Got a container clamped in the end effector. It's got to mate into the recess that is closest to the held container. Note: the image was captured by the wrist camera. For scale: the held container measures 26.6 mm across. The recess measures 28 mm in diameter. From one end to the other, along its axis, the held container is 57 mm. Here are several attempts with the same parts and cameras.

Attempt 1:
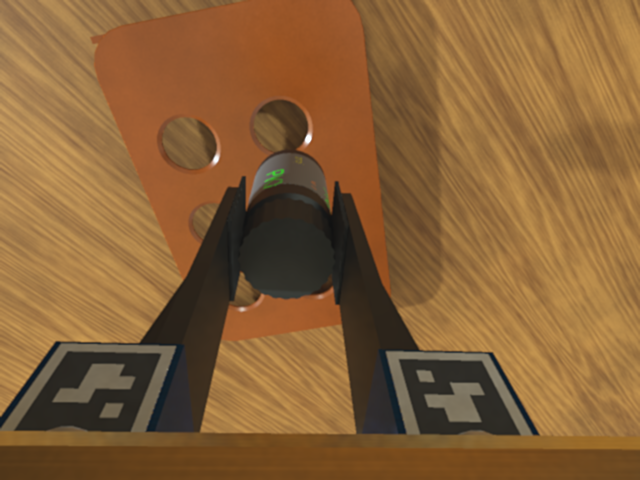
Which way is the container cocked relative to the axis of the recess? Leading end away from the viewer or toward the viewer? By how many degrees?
2° away
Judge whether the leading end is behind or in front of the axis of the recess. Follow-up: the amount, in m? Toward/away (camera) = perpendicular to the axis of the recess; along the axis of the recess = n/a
0.002 m behind
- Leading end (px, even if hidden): [290, 181]
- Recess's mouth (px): [281, 128]
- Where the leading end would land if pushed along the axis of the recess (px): [292, 133]

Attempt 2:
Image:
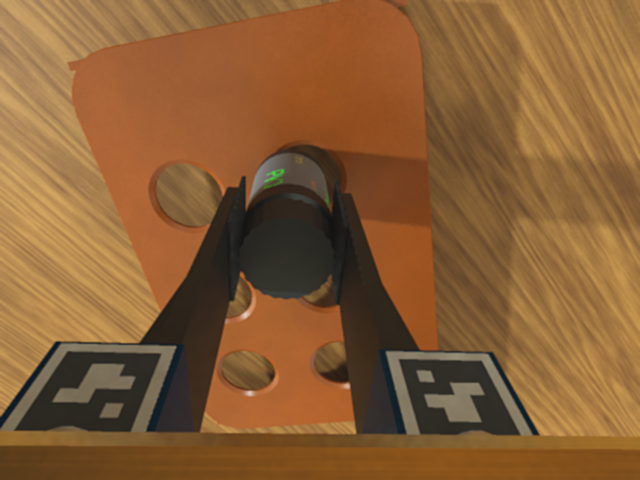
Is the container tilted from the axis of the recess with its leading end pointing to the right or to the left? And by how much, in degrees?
6° left
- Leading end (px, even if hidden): [290, 181]
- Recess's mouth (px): [305, 180]
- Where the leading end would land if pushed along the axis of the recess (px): [291, 179]

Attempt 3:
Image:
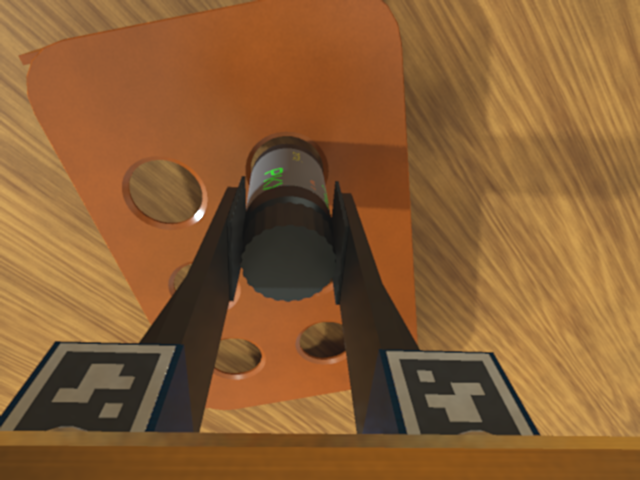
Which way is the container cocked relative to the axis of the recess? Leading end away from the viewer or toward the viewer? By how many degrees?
0°
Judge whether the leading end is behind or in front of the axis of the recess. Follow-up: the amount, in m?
0.000 m
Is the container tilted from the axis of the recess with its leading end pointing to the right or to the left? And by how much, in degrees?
0°
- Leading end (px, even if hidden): [287, 175]
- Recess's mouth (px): [287, 172]
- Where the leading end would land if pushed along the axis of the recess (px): [287, 172]

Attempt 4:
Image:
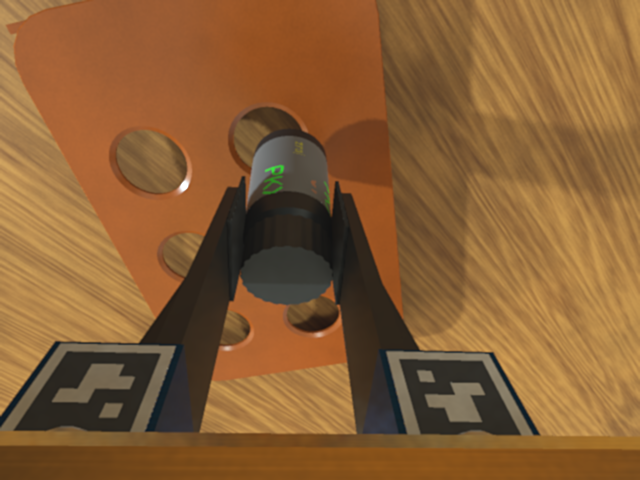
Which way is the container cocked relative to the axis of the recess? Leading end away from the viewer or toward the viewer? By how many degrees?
11° toward
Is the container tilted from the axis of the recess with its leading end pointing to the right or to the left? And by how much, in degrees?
1° left
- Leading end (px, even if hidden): [290, 157]
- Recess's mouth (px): [269, 143]
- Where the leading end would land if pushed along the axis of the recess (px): [291, 144]

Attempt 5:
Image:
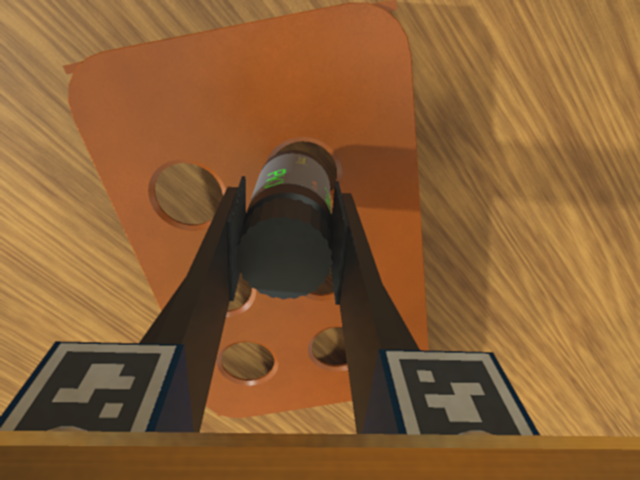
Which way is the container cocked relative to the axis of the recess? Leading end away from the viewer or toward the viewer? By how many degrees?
0°
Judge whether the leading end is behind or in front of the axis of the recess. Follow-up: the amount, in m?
0.001 m in front
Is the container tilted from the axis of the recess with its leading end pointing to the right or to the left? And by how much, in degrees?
2° right
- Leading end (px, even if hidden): [294, 182]
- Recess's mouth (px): [303, 175]
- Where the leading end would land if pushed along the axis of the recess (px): [294, 172]

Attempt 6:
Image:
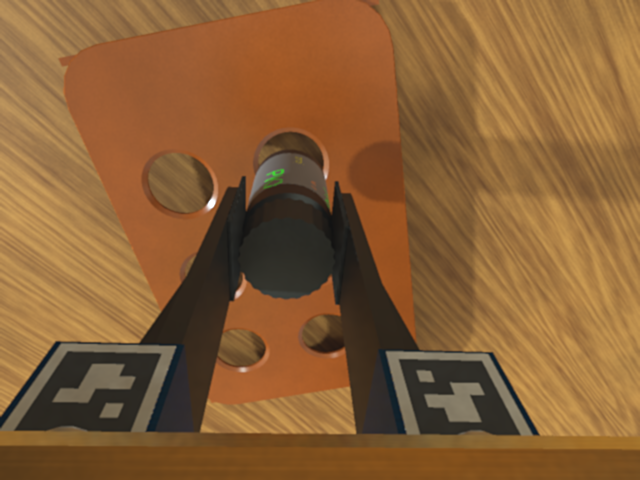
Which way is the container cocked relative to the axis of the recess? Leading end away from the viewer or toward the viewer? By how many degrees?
0°
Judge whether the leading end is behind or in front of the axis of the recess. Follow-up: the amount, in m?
0.000 m
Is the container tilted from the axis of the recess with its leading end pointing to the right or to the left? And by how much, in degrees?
0°
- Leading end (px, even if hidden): [290, 181]
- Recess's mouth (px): [291, 165]
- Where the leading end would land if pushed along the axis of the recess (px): [291, 165]
